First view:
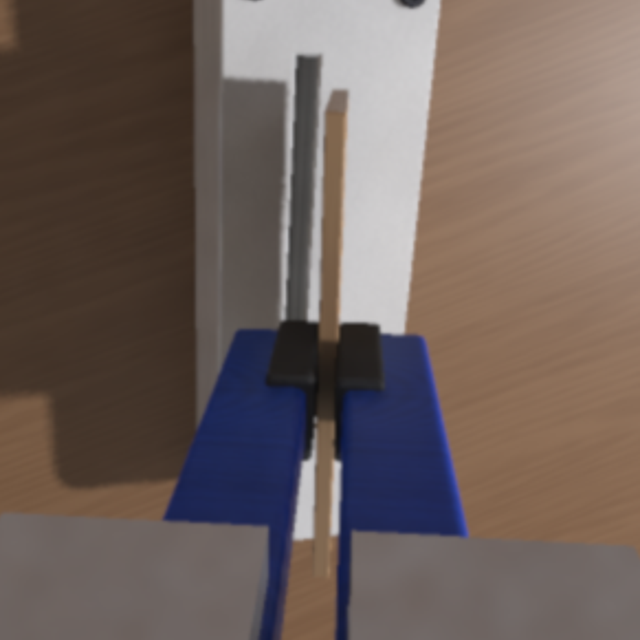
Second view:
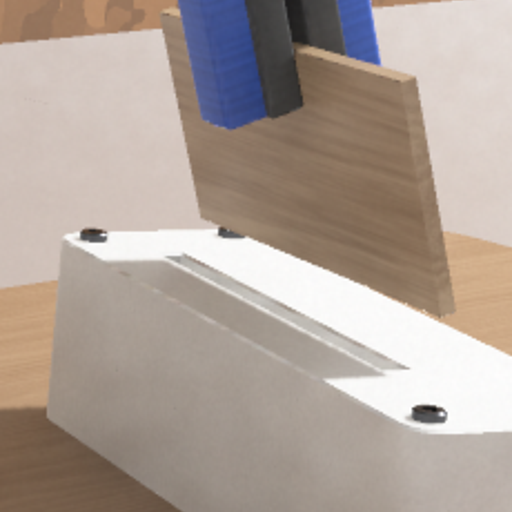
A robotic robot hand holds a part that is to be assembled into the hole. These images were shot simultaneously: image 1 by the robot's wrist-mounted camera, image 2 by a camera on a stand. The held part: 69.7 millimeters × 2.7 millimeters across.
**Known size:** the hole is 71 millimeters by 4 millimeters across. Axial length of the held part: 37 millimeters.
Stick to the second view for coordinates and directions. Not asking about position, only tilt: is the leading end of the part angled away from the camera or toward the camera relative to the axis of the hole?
Away

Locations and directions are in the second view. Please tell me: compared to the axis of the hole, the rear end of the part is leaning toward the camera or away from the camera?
Toward

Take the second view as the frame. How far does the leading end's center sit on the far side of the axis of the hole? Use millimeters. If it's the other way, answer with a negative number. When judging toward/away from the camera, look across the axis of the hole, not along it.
-1

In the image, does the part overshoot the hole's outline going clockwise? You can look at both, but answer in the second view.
No.

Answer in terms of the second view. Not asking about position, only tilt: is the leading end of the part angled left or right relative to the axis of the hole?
Right

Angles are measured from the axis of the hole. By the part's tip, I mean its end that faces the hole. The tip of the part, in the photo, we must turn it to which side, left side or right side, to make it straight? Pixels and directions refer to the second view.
left
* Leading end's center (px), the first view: (333, 292)
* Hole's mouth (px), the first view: (298, 260)
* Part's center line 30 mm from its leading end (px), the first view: (328, 356)
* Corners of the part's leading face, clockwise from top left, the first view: (332, 91), (348, 91), (334, 459), (321, 458)
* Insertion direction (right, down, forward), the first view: [-0.24, -0.41, 0.88]
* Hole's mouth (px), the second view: (275, 306)
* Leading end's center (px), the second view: (319, 262)
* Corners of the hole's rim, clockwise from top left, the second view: (160, 253), (181, 252), (407, 368), (384, 369)
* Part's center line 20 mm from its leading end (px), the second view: (297, 143)
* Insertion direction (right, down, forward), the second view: [-0.07, 0.97, 0.25]
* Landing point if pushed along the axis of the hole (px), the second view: (314, 312)
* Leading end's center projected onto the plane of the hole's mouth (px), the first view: (321, 279)
